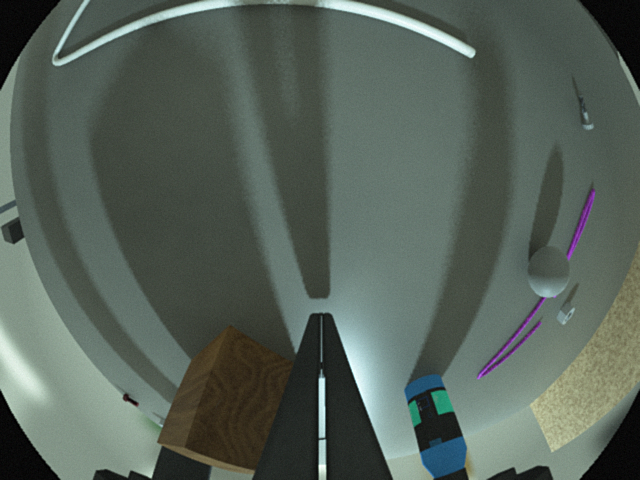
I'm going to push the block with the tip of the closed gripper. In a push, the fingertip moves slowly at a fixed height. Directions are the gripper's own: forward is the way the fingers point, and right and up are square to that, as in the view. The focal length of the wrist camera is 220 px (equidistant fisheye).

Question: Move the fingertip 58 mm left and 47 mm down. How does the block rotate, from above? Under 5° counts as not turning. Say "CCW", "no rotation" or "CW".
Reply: CCW
